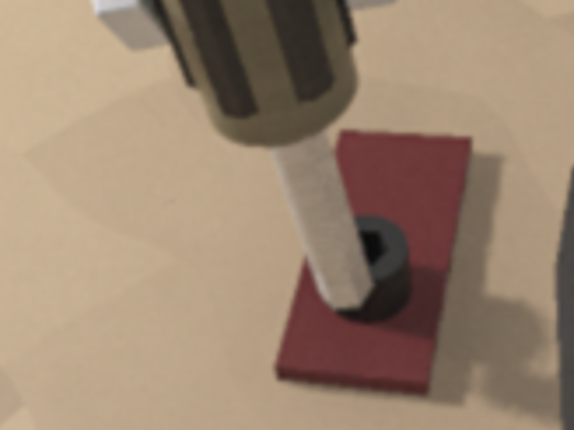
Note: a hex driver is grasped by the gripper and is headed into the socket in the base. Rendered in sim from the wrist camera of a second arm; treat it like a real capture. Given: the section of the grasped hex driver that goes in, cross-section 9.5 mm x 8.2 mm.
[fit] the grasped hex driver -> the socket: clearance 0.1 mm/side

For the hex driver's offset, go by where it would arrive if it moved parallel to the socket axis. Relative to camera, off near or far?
Near
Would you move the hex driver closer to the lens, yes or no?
No
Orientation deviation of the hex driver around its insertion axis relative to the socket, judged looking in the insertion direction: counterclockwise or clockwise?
counterclockwise
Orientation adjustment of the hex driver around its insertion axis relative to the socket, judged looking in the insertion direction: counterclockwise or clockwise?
clockwise
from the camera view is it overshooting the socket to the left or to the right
to the left
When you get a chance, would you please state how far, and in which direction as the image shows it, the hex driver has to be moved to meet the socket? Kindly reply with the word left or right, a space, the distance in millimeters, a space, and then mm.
right 4.0 mm
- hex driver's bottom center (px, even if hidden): (346, 291)
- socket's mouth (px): (363, 247)
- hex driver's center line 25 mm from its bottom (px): (316, 196)
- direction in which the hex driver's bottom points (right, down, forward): [0.25, 0.66, 0.71]
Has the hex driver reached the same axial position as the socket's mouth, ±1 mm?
yes
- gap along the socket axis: 0.9 mm
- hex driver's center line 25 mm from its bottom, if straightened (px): (332, 194)
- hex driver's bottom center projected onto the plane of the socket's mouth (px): (347, 294)
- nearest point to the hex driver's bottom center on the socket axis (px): (362, 244)
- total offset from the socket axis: 11.4 mm
